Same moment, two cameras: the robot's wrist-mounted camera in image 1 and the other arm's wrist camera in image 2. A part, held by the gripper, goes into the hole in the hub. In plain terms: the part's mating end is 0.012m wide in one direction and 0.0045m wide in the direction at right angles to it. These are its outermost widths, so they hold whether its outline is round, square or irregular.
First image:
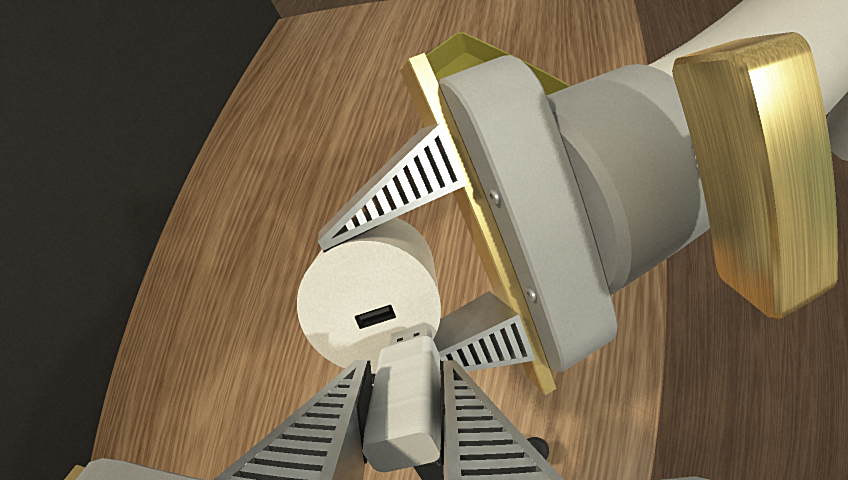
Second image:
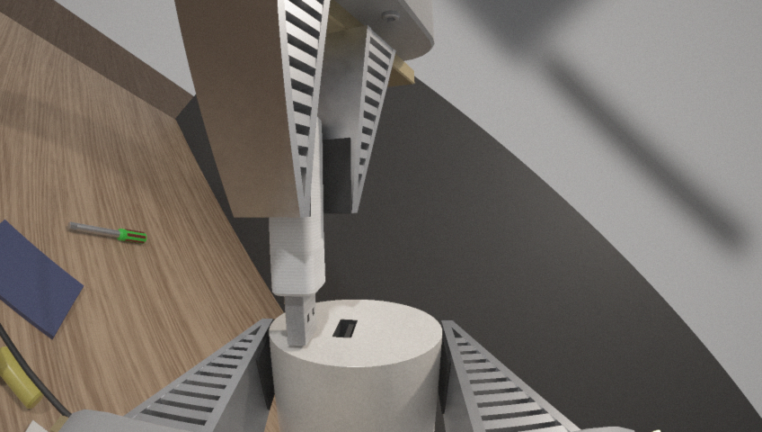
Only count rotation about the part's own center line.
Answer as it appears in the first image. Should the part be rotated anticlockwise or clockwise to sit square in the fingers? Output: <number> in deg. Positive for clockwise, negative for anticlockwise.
+20
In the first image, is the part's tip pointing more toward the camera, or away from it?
away
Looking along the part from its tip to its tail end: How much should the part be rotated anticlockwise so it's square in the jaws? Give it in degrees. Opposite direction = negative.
+20
